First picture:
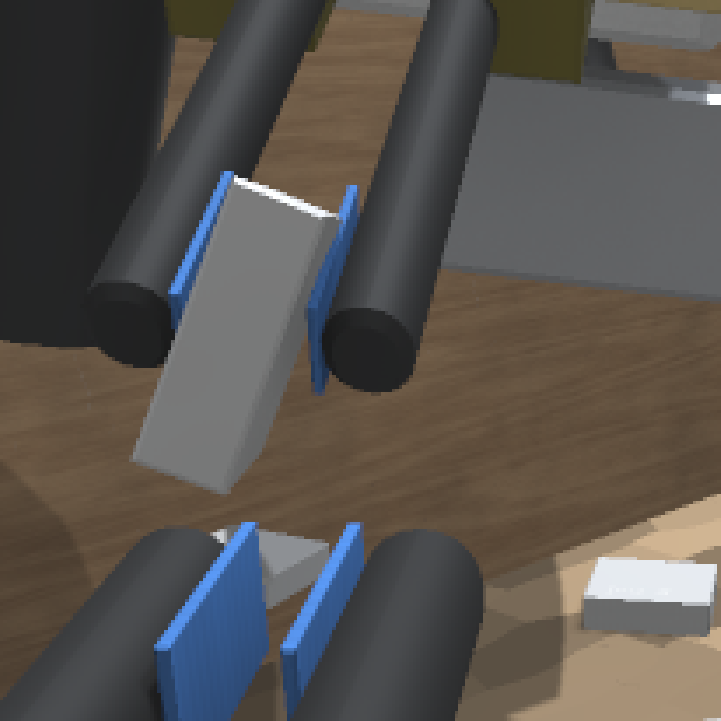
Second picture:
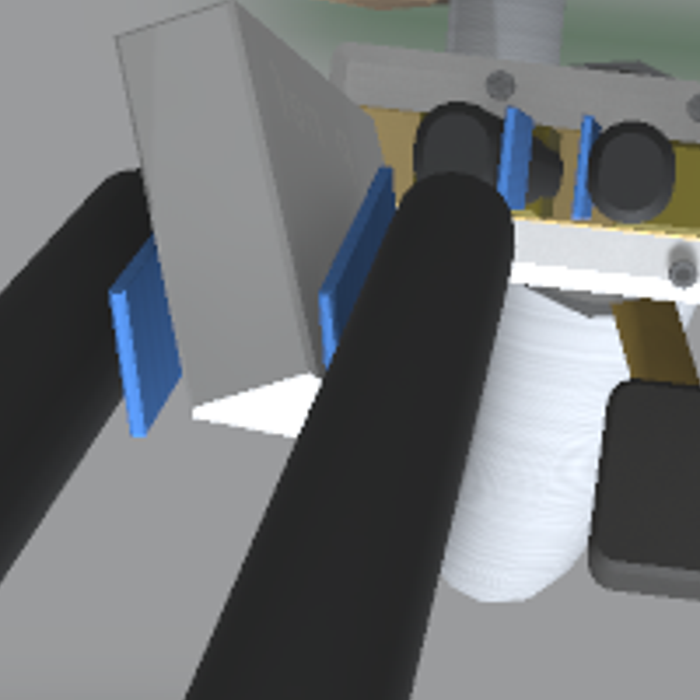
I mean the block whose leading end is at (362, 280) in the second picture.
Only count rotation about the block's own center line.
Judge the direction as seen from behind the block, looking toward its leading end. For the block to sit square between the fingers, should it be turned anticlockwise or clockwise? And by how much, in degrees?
Clockwise, 16°
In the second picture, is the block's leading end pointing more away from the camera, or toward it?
Away
